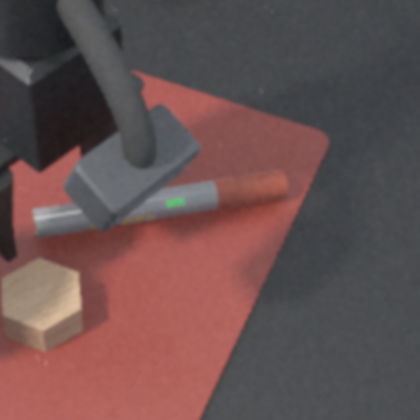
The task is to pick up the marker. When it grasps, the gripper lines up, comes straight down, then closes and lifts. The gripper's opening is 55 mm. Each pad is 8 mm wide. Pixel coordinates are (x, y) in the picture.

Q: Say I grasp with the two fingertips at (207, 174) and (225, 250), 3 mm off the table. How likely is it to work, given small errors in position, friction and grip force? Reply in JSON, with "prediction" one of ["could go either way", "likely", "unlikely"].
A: {"prediction": "likely"}
